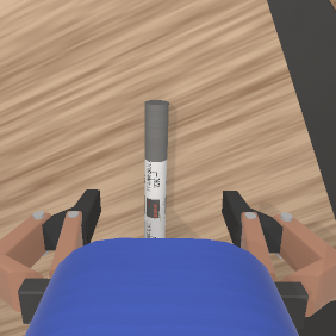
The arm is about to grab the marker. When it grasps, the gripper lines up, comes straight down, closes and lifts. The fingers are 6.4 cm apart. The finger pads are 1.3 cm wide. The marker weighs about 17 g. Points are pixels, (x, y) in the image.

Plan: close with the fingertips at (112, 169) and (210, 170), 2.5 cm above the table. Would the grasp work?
No.
